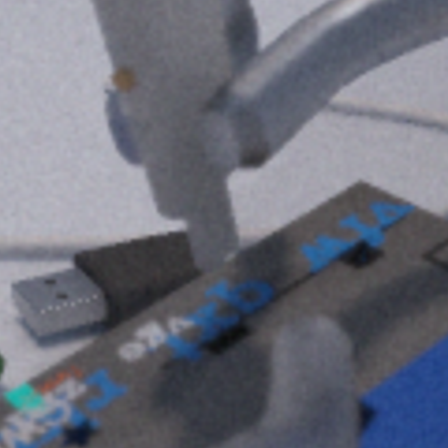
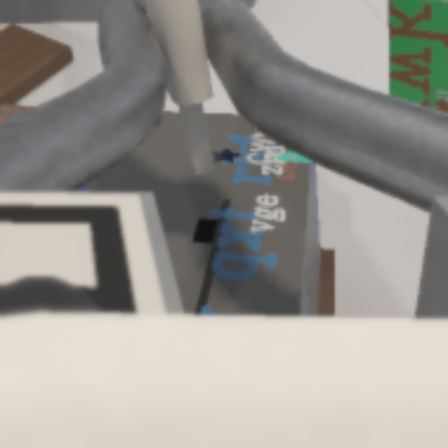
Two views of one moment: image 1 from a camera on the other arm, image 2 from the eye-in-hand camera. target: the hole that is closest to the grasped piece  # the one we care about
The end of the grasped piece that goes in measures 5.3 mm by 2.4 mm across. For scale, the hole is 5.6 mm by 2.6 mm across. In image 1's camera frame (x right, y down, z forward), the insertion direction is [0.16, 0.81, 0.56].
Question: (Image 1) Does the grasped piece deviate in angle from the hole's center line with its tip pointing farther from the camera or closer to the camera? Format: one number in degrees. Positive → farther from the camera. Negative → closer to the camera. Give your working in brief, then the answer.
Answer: If it were straight, the grasped piece would be seen about 56° from end-on
It's seen about 49° from end-on
Its rear end leans 56 - 49 = 7° closer to the camera, so its tip points farther from the camera
=> +7
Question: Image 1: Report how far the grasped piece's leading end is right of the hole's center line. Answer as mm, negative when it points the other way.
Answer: +0.9
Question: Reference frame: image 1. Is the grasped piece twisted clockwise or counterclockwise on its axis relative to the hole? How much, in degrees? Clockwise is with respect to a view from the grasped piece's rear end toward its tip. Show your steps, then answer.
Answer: Across its tip, its midline runs from [209, 253] to [227, 258]
Matched to the hole, that would run from [211, 251] to [225, 260]
So it's rolled about 20° counterclockwise
=> counterclockwise, 20°
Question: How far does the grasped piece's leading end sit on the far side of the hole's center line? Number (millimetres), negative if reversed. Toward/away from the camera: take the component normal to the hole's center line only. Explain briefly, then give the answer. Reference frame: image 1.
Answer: Image 1: tip at [218, 256], hole at [229, 339]
Image 2: tip at [201, 164], hole at [205, 230]
Let g be the gap along the axis, d the offset away from image 1's camera, and s the offset to the right in image 1
s ≈ 0.9 mm
In image 1 it looks 9.0 mm out along the axis: 0.79 g + 0.61 d = 9.0
In image 2 it looks 7.9 mm out along the axis: 0.83 g - 0.37 d - 0.41 s = 7.9
Solving: g = 10.5 mm, d = 1.2 mm
=> +1.2
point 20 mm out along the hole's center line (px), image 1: [193, 188]
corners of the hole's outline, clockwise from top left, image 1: [202, 347], [241, 322], [255, 331], [216, 356]
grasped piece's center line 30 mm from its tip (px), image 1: [162, 15]
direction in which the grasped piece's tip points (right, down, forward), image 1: [0.13, 0.74, 0.66]
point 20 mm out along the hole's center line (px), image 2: [192, 89]
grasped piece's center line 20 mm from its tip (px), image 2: [172, 13]
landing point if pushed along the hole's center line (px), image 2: [207, 237]
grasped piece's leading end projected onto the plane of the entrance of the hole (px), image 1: [235, 331]
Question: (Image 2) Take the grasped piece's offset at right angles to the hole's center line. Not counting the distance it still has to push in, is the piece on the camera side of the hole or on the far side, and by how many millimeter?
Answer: On the camera side, 1.5 mm.
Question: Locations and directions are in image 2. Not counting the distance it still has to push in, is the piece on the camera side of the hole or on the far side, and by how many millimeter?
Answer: On the camera side, 1.5 mm.
